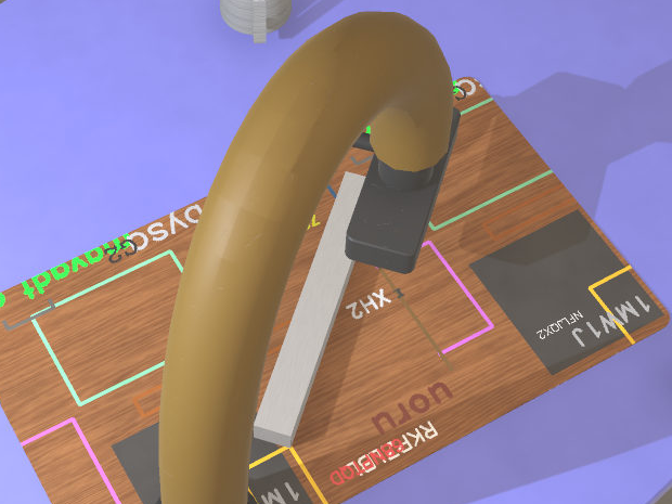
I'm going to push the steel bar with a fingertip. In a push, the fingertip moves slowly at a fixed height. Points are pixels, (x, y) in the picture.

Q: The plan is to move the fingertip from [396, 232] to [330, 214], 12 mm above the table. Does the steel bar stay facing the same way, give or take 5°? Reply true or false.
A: false
